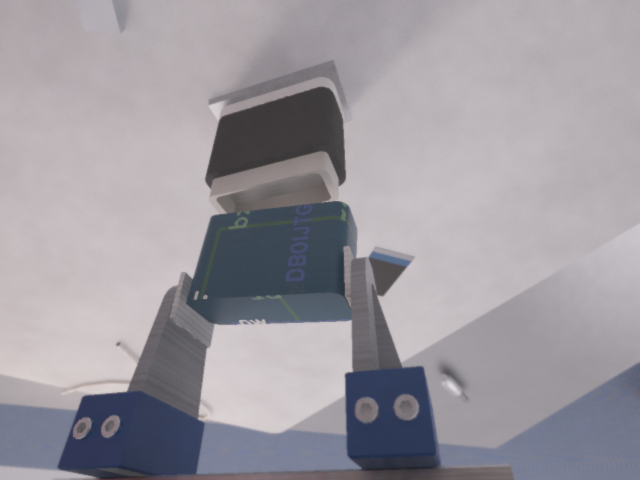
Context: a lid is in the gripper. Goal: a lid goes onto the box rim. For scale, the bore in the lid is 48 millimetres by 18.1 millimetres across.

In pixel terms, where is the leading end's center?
x=283, y=225
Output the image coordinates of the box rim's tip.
x=273, y=198
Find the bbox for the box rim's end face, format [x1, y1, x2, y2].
[205, 167, 340, 224]
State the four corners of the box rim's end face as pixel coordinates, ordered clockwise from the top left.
x=205, y=197, x=326, y=167, x=340, y=199, x=228, y=224
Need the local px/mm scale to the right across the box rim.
2.7
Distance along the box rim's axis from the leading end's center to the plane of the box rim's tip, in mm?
13 mm
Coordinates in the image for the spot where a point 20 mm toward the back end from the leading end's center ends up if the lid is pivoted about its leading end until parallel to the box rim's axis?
x=279, y=274
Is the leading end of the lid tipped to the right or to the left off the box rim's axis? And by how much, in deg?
4° right
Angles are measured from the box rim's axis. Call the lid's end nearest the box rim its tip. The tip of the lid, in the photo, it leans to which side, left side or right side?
right
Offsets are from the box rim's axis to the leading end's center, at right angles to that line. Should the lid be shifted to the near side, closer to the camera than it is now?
No
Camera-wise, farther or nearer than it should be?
Nearer
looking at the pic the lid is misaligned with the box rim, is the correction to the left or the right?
to the left
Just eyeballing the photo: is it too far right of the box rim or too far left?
It's too far right.
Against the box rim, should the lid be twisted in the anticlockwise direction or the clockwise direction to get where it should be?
anticlockwise
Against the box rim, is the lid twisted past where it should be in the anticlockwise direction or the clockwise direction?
clockwise
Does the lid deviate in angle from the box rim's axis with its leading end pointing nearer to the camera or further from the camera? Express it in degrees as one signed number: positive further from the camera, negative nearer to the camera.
-4
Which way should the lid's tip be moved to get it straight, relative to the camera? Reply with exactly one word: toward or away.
away
